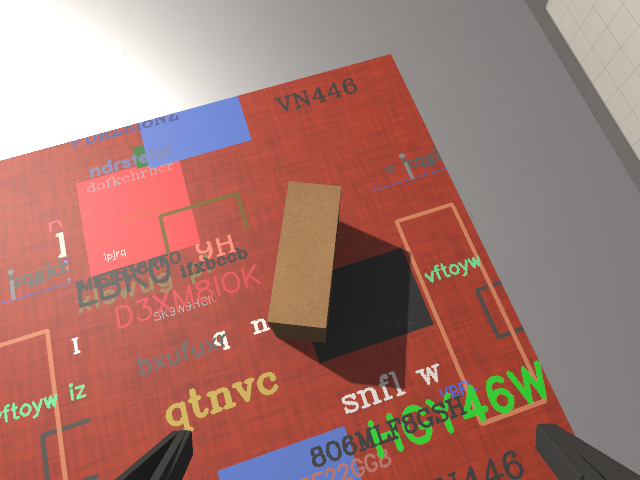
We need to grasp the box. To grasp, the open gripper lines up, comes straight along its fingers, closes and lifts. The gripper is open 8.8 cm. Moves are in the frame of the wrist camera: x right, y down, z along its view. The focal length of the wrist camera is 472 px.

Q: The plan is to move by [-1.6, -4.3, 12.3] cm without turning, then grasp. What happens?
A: It's held firmly, and lifts cleanly.
